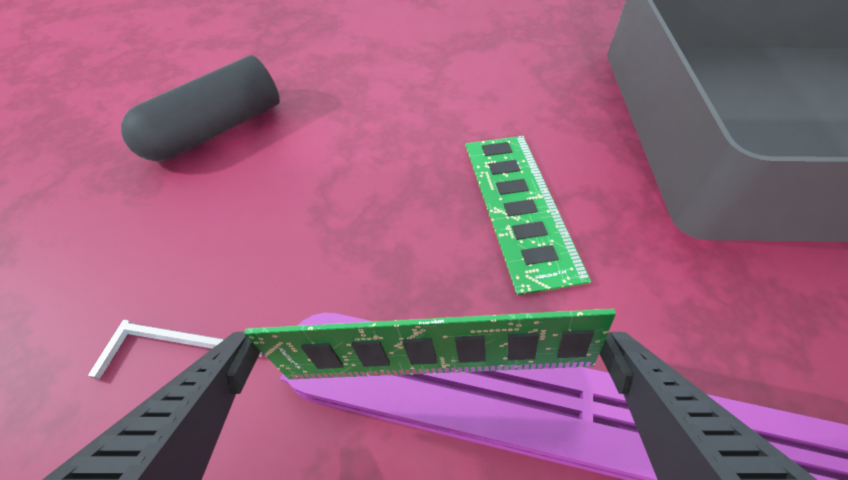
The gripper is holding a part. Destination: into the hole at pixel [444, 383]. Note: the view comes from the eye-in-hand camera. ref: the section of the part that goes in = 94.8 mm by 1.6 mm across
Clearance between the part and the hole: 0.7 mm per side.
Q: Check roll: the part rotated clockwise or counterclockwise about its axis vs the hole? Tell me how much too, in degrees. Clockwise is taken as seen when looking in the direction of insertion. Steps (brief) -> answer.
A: Across its leading end, its midline runs from [296, 377] to [584, 364]
Matched to the hole, that would run from [305, 346] to [588, 399]
So it's rolled about 13° counterclockwise
So: 13° counterclockwise
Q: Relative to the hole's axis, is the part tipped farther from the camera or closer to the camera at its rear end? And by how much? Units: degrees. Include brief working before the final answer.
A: Leading end at [436, 371]
30 mm back along its center line: [424, 326]
If it were straight, that would be at [437, 328]
The difference has a component of 1.9 px farther from the camera
At about 3.57 px/mm, that's 1.9 / 3.57 = 0.5 mm
Its rear end leans asin(0.5 / 30) = 1° that way, so its leading end points closer to the camera
So: 1° farther
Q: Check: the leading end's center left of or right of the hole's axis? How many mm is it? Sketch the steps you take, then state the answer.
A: Leading end at [436, 371], hole at [444, 383]
Gap along the axis ≈ 22.0 mm
Pushed straight in, it lands at [435, 393]
Its miss has a component of 7.8 px left
Scale that way ≈ 2.85 px/mm
Offset = 7.8 / 2.85 = 2.7 mm
So: 2.7 mm left
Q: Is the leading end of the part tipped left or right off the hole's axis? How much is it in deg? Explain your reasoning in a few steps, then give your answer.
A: Leading end at [436, 371]
30 mm back along its center line: [424, 326]
If it were straight, that would be at [437, 328]
The difference has a component of 13.6 px left
At about 3.87 px/mm, that's 13.6 / 3.87 = 3.5 mm
Its rear end leans asin(3.5 / 30) = 7° that way, so its leading end points right
So: 7° right
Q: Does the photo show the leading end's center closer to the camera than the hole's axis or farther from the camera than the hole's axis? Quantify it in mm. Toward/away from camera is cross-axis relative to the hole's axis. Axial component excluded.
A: 3.9 mm closer
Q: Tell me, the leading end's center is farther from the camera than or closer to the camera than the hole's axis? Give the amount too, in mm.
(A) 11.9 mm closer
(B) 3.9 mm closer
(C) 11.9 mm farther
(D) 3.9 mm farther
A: B
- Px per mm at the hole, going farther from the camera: 2.8
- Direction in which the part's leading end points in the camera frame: [0.12, 0.62, 0.78]
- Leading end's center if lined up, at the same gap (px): [445, 359]
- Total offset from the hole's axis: 4.8 mm
